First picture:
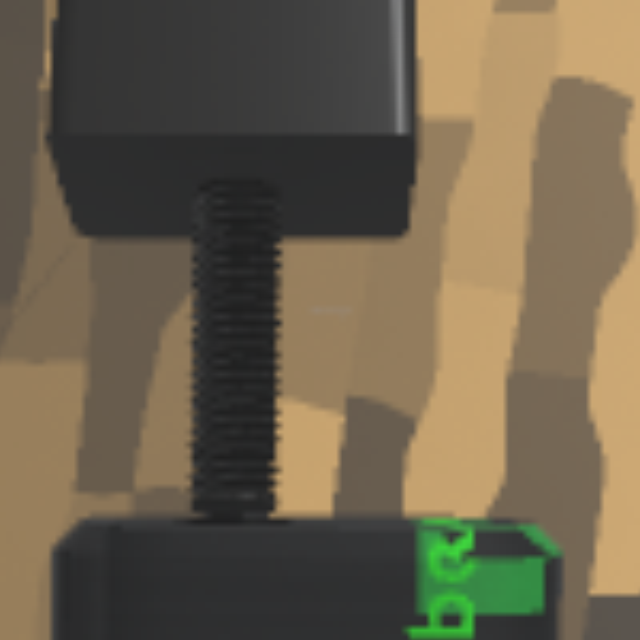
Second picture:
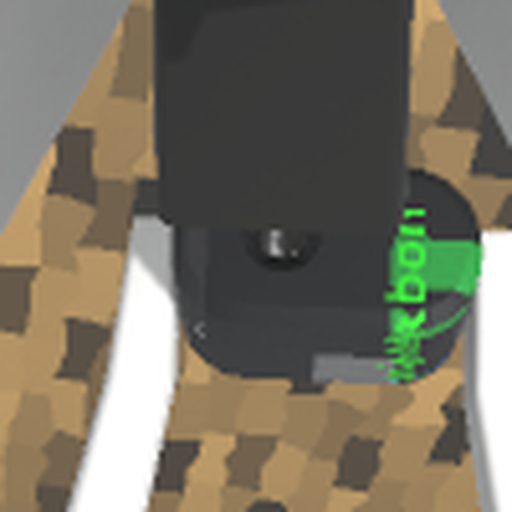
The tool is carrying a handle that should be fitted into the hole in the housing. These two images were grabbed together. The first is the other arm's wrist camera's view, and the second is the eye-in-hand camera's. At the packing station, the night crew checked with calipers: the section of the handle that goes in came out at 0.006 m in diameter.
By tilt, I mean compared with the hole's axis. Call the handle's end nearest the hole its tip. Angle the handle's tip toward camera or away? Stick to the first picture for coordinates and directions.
away
